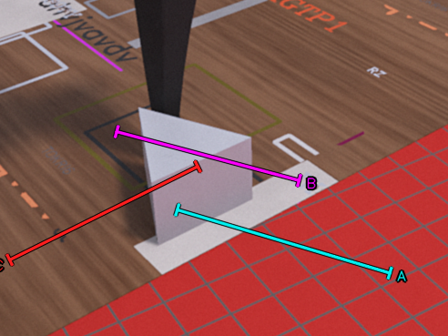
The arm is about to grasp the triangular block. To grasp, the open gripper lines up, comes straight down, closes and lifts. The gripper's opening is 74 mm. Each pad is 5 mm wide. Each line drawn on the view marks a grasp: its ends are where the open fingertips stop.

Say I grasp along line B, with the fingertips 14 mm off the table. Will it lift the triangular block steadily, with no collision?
Yes.
